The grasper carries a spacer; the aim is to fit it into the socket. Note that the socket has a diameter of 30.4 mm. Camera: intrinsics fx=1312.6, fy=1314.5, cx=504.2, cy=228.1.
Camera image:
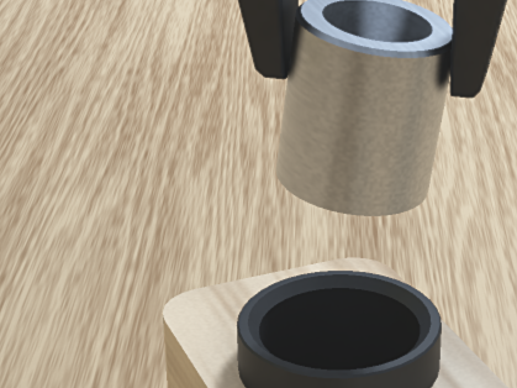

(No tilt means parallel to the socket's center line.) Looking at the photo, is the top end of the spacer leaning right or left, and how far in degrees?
Right, 7°
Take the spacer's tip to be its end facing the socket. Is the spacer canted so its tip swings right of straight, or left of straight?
Left
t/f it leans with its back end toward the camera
true
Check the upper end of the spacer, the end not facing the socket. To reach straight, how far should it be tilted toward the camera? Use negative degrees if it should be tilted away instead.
-2°
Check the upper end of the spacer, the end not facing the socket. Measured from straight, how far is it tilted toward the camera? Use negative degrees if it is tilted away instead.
2°
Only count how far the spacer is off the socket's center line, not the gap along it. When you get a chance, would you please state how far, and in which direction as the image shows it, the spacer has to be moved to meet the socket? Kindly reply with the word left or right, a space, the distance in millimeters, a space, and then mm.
left 2 mm
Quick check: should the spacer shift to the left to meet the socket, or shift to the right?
It should shift to the left.
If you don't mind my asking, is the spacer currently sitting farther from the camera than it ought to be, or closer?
farther
